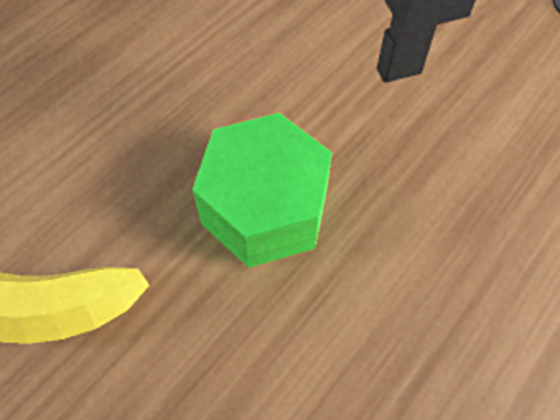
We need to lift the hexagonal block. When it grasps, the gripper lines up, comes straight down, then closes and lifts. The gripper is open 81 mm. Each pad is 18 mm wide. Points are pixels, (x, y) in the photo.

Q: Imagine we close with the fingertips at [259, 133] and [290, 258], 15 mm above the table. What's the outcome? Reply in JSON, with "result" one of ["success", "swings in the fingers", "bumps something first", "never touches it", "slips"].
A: {"result": "success"}
